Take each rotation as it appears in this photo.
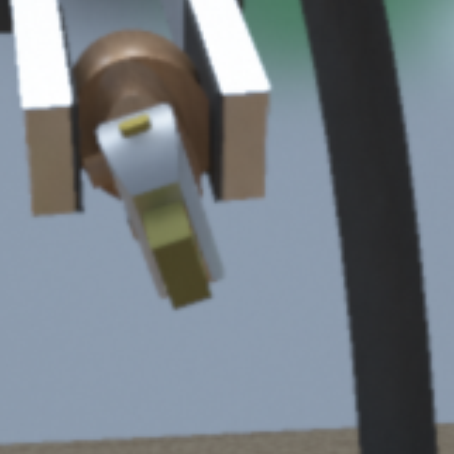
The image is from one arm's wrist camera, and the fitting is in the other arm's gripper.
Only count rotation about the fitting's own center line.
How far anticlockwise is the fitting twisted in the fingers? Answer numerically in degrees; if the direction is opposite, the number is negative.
15.9
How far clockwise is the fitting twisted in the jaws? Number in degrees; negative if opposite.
-15.9
